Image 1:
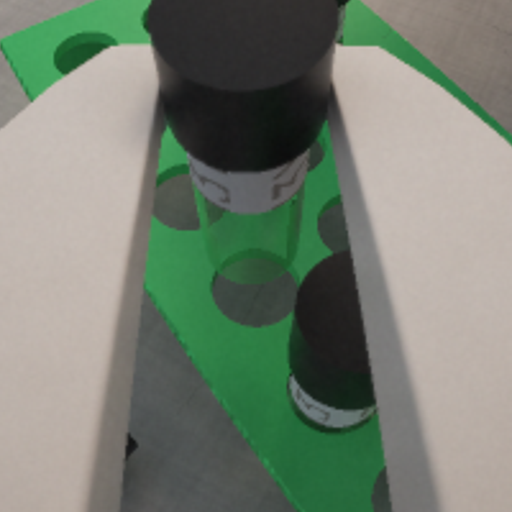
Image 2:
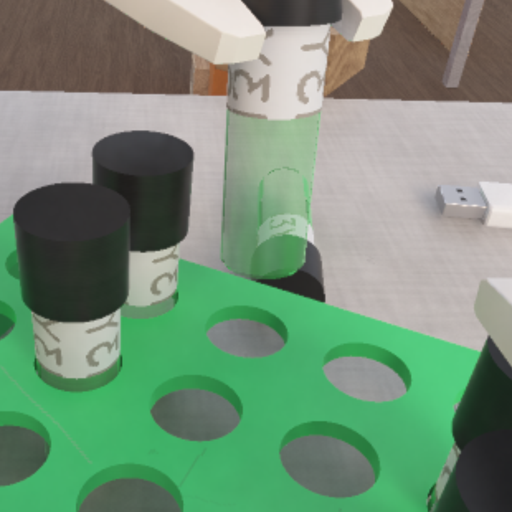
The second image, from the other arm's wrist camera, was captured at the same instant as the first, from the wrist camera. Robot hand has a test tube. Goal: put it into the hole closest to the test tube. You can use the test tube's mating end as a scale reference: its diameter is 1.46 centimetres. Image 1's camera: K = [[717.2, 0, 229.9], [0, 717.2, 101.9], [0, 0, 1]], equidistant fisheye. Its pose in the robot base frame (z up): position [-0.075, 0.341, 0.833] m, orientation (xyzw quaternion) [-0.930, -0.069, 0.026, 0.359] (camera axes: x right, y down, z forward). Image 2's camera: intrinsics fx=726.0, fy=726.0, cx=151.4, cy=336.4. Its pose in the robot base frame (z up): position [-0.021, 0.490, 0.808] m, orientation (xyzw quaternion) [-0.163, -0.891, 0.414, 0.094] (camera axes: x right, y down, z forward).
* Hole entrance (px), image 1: (256, 286)
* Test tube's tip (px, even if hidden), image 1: (251, 242)
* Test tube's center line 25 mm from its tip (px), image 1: (248, 166)
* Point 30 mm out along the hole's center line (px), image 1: (262, 186)
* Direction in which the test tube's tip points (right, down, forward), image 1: [0.04, 0.55, 0.83]
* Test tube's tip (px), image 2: (261, 262)
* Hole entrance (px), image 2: (246, 330)
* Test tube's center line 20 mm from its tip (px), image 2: (270, 149)
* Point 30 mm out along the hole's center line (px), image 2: (268, 186)
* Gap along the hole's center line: 0.015 m
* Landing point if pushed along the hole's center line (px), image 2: (251, 328)
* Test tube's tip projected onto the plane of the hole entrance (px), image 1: (249, 287)
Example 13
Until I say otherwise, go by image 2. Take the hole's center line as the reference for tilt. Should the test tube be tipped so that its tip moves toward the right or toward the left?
Its tip should move toward the left.
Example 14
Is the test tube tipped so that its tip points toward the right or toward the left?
Its tip points toward the right.
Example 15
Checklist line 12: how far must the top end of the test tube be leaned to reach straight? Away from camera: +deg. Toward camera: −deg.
-8°
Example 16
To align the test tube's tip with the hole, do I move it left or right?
Left
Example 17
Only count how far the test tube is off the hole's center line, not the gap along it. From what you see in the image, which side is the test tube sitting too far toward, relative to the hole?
The right
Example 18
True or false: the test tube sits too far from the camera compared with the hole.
True
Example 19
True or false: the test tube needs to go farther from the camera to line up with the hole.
False
